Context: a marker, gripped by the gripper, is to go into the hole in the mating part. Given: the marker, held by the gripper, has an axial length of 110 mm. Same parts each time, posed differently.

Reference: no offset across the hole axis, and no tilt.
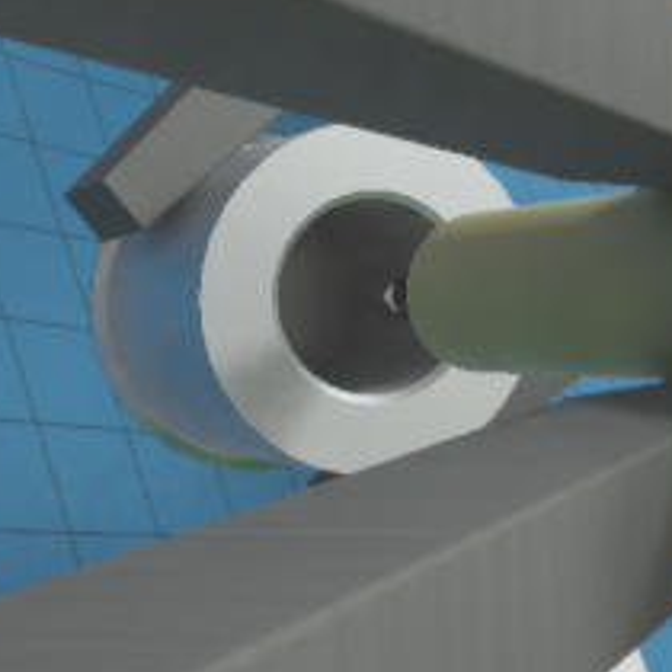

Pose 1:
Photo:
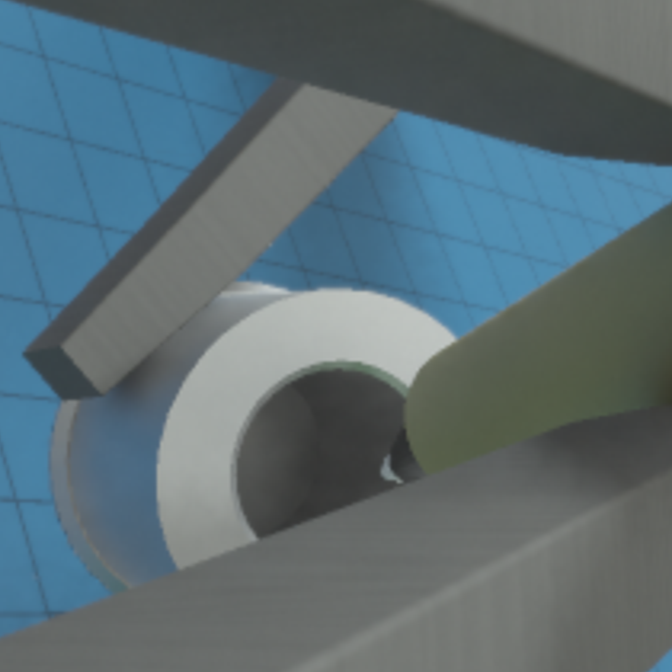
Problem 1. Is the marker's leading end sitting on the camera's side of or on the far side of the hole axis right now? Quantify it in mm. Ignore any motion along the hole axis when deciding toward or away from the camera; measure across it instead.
Far side, 2.7 mm

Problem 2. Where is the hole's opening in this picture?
(338, 470)

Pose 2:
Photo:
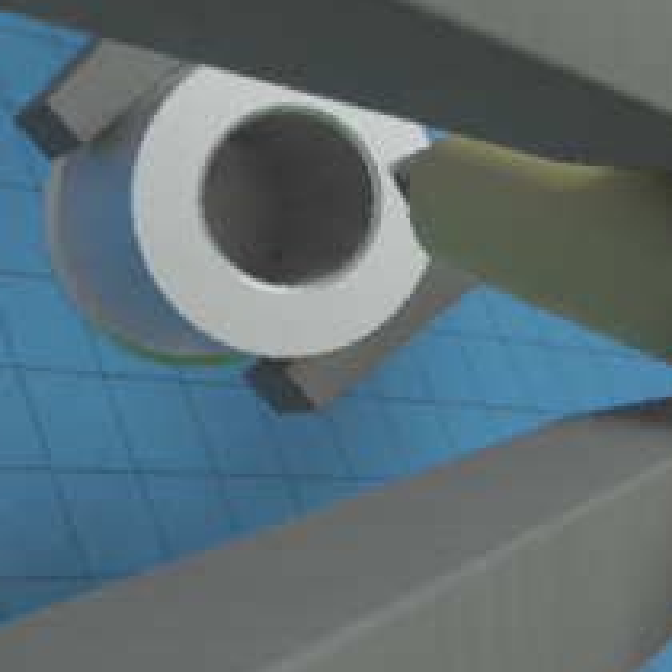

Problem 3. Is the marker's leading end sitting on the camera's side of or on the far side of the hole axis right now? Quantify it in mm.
Camera's side, 0.3 mm

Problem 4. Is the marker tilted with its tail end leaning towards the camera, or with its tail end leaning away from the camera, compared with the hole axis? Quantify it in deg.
Towards, 1.9 degrees

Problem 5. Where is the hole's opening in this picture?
(292, 198)

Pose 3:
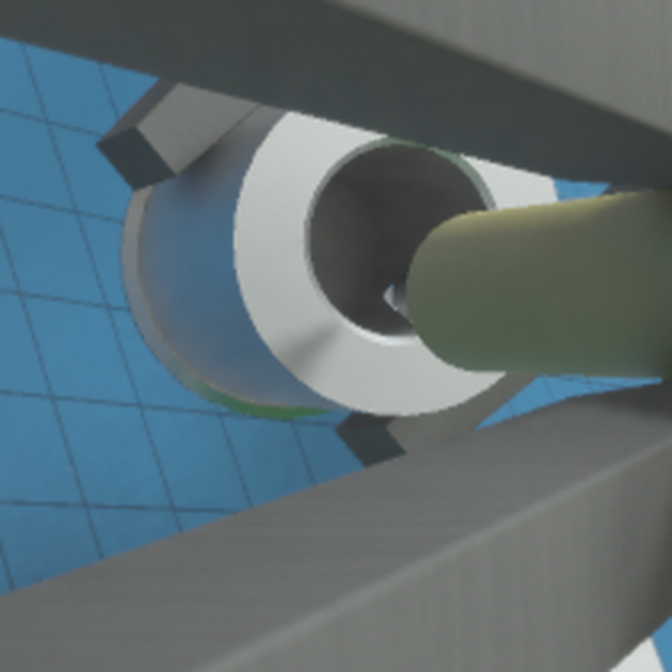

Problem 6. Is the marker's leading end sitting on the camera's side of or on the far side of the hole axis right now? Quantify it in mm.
Camera's side, 3.6 mm

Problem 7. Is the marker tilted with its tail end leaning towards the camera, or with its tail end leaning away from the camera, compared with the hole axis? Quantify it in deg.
0.0 degrees

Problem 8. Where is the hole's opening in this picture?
(405, 240)

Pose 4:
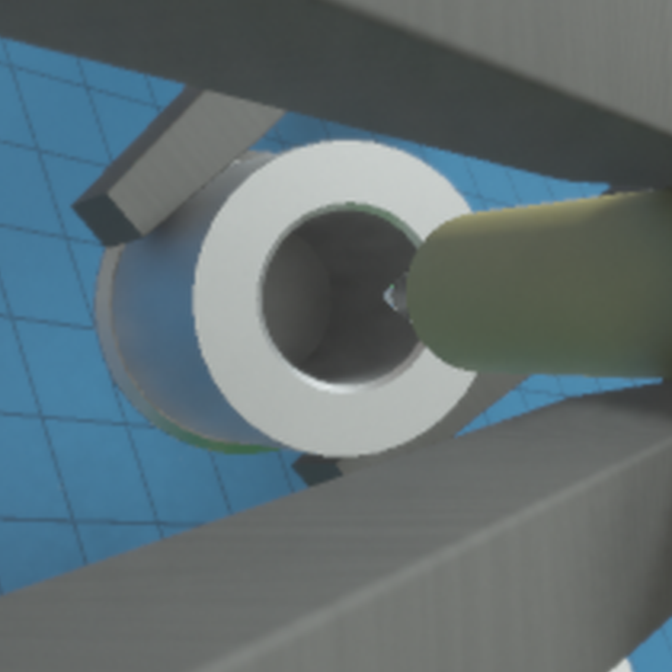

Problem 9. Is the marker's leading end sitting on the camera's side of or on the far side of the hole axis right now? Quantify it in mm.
Camera's side, 5.8 mm

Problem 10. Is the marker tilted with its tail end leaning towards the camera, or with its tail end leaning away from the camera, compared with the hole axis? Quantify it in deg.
0.0 degrees

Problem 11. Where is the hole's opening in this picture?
(350, 297)

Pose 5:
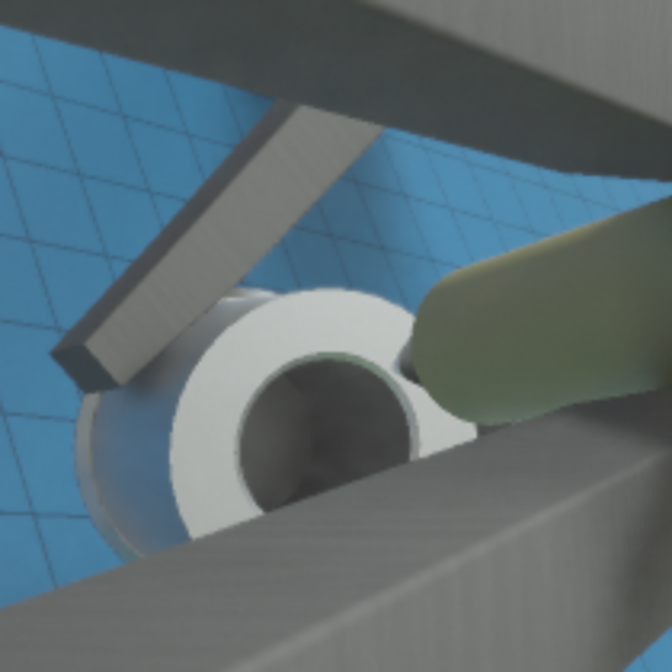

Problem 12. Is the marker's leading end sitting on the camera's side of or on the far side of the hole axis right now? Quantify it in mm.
Camera's side, 3.9 mm

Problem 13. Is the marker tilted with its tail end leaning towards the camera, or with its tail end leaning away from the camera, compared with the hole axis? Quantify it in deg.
Towards, 0.7 degrees

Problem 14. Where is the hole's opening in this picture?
(329, 448)

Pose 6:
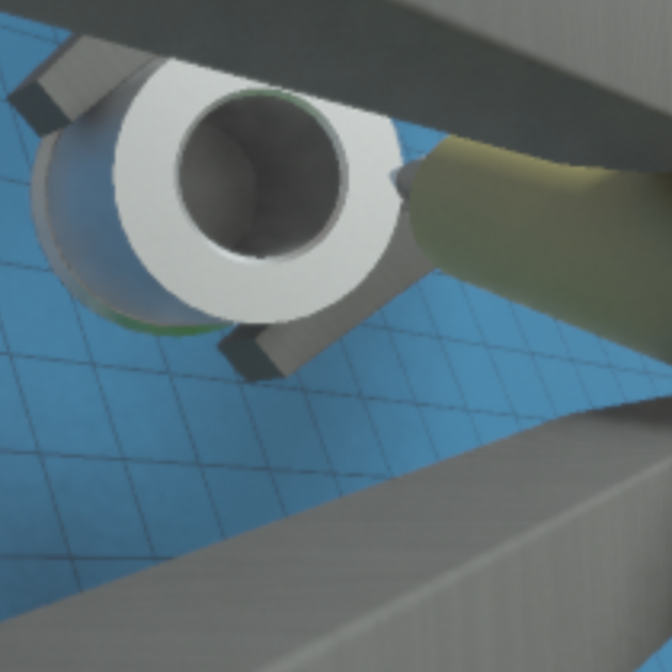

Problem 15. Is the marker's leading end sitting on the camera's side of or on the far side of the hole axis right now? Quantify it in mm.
Camera's side, 2.9 mm

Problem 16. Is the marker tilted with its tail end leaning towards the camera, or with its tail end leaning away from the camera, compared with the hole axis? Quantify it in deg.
Towards, 2.2 degrees

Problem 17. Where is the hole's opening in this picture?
(263, 176)

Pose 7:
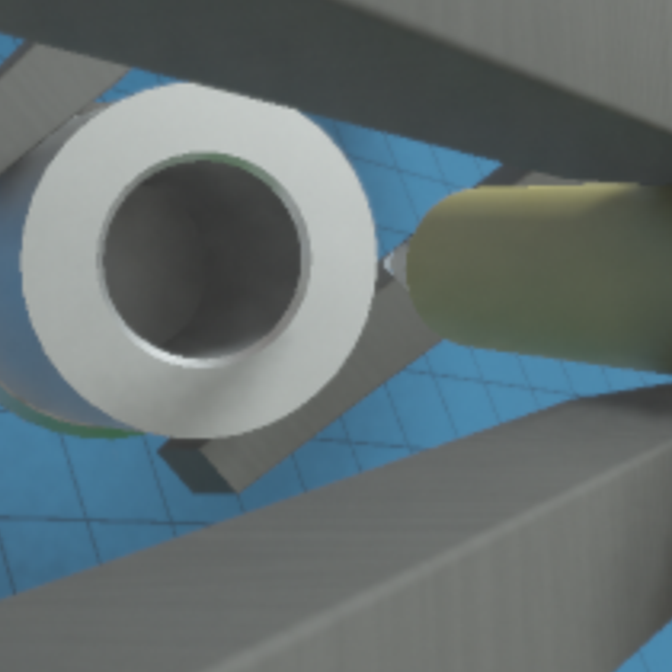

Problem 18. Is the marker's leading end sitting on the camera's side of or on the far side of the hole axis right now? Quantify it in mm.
Far side, 13.4 mm

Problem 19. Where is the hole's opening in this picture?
(206, 259)
